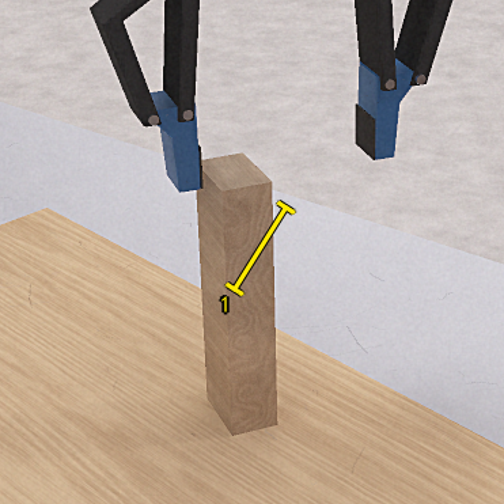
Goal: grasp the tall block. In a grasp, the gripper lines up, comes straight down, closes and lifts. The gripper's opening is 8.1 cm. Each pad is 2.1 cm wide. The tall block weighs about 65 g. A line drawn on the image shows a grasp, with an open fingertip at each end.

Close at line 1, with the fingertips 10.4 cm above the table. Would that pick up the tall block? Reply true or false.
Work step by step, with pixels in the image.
Open fingertips: (234, 289) and (285, 207)
Way in: clear.
The fingers overlap it by 2.5 cm from their tips.
They only catch its edge, so the first finger pushes it aside.
Answer: false
